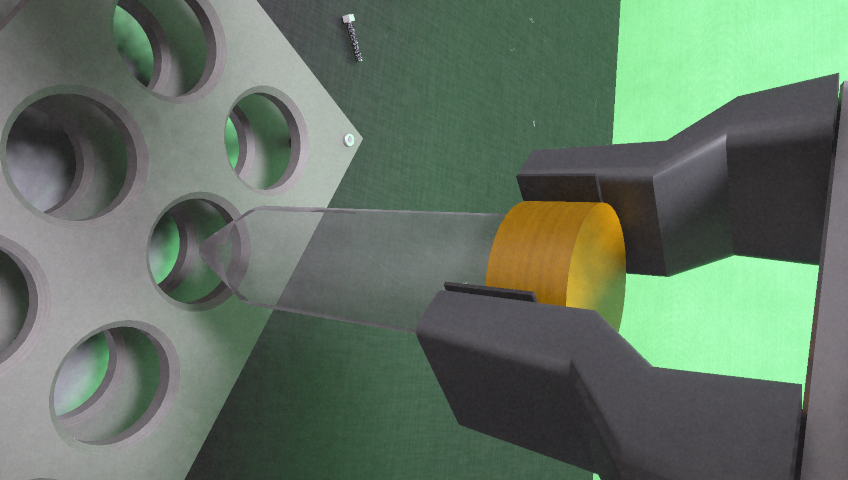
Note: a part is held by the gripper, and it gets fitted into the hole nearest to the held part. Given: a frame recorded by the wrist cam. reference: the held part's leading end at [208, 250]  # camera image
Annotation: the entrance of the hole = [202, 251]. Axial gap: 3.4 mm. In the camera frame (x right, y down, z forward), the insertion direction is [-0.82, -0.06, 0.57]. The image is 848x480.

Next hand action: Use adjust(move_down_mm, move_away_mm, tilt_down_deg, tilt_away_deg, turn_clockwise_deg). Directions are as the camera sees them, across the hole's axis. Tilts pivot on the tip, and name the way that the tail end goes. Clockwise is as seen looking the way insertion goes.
adjust(0.6, 0.7, 0, 0, 0)
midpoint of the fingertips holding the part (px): [501, 277]
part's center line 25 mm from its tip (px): [279, 257]
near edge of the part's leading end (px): [198, 249]
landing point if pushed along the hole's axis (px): [200, 249]
